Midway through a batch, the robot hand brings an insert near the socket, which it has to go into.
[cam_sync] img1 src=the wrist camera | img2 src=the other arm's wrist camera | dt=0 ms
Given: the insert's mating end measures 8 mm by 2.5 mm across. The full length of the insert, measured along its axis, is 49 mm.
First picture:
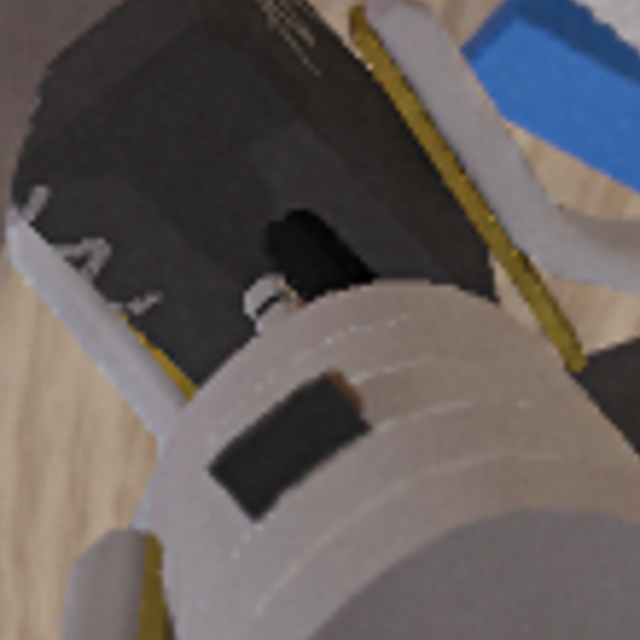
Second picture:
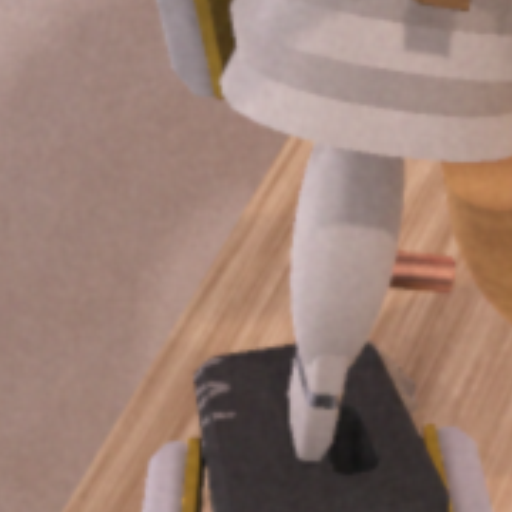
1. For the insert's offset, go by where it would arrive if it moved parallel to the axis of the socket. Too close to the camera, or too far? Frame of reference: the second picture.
Too close.
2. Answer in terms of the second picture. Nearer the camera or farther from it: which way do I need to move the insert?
Farther from it.
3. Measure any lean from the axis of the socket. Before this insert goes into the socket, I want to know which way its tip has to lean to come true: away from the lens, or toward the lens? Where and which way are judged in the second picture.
Away from the lens
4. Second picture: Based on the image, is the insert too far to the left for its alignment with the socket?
Yes
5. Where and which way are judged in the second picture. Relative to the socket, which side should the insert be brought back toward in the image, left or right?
Right
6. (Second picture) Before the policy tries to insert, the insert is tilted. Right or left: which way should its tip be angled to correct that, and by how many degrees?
Right, 13.0 degrees
